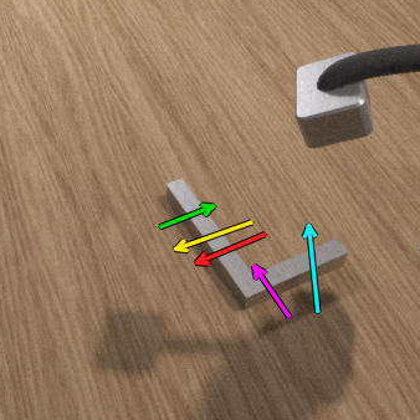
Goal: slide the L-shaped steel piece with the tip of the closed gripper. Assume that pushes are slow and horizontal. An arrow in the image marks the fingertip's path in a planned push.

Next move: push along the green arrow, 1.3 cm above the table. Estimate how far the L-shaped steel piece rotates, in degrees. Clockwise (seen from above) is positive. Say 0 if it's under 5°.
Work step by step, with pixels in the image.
The push goes from [160, 226] to [213, 206].
In the image, it goes mostly right.
The center of mass is at [243, 250].
The push's line passes above the center of mass.
Pushing right, above the center of mass, turns it clockwise.
Answer: 22
